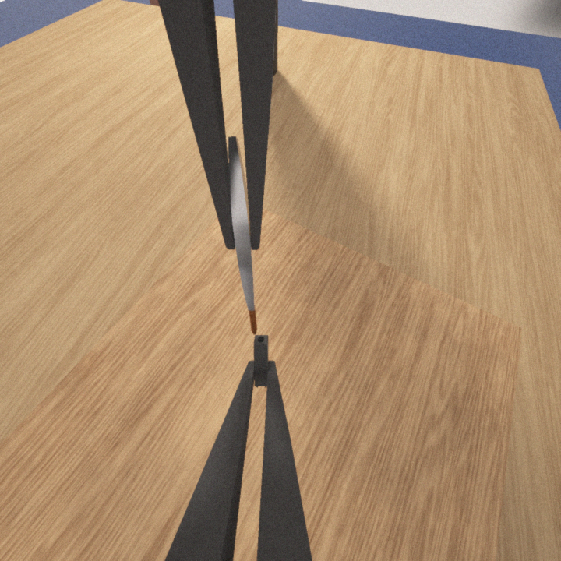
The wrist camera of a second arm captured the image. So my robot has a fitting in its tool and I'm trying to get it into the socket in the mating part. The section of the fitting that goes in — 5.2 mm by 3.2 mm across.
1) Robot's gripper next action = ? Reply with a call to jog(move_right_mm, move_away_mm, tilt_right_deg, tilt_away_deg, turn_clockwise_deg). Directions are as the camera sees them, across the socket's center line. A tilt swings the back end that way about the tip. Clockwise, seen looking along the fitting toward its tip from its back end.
jog(3.2, 0.4, 4, 1, 0)

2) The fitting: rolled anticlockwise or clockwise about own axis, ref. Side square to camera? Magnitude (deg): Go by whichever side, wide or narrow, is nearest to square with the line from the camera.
Hard to tell from this view: somewhere between 14 deg clockwise and 29 deg anticlockwise. I'd look again from closer, or from another side.

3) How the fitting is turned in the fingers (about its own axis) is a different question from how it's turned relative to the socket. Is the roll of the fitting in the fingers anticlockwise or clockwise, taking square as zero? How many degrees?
Hard to tell from this view: somewhere between 24 deg clockwise and 19 deg anticlockwise. A closer look or another angle would help.

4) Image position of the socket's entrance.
(261, 339)

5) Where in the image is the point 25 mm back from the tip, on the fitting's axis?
(249, 287)

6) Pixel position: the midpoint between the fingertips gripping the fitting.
(243, 246)

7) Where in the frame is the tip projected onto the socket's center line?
(260, 332)

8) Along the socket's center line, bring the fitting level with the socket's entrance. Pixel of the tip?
(254, 339)

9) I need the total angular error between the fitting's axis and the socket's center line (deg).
4
